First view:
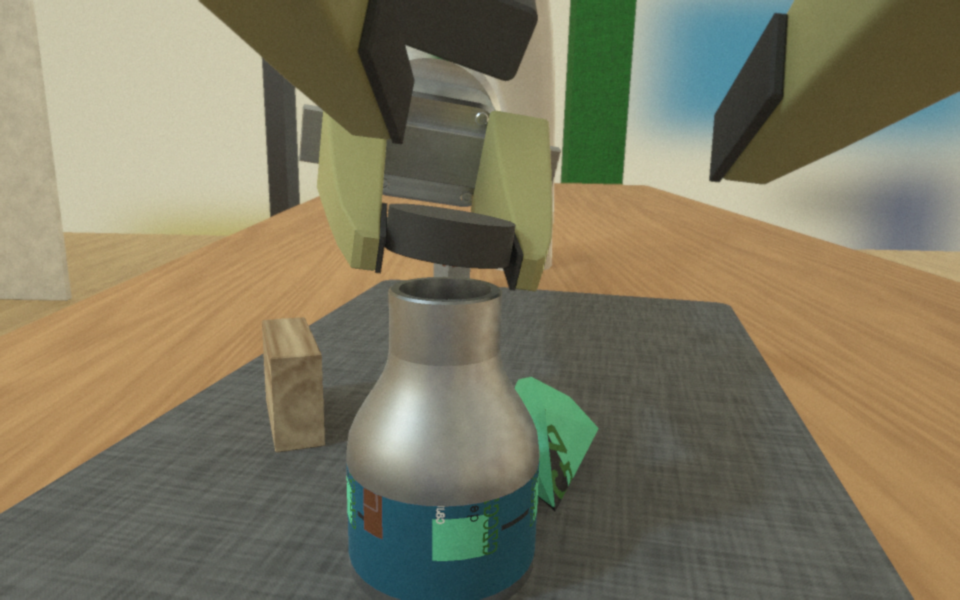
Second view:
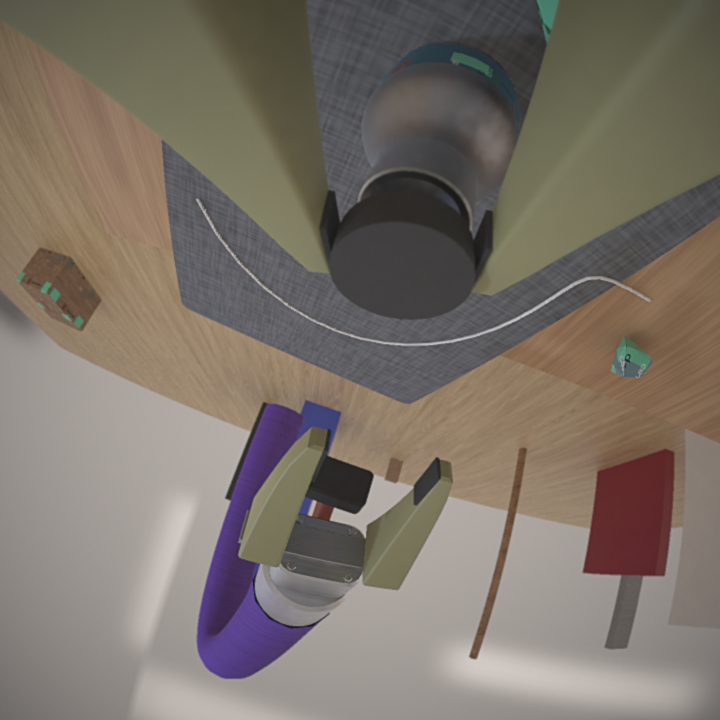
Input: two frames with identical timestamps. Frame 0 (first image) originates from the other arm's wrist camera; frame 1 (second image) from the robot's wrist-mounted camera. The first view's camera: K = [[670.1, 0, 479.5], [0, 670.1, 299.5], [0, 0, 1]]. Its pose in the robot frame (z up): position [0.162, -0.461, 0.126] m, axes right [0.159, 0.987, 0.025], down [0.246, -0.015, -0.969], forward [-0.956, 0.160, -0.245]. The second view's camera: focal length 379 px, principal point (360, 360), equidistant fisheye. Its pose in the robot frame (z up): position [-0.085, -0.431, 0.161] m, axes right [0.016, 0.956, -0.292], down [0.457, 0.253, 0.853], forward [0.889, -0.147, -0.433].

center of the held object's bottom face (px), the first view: (446, 255)
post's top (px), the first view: (445, 288)
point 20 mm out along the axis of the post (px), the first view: (446, 216)
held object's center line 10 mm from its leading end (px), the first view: (452, 218)
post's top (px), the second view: (413, 217)
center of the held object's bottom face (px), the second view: (405, 244)
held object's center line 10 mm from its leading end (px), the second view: (401, 274)
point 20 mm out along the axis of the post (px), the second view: (395, 271)
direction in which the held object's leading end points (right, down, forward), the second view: [0.16, -0.87, 0.46]
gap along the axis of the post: 10 mm
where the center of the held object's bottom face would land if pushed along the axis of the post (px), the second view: (413, 221)
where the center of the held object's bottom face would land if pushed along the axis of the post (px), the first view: (446, 289)
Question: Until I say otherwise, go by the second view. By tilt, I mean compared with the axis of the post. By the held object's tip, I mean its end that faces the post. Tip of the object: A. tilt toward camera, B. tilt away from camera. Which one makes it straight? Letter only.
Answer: A
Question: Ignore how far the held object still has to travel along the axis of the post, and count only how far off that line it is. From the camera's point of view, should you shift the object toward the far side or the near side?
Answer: The near side
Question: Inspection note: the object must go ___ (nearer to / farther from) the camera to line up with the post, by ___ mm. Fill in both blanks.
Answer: Nearer to, 1 mm
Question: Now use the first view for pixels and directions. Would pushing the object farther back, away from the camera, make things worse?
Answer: No
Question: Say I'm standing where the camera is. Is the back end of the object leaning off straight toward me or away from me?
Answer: Away
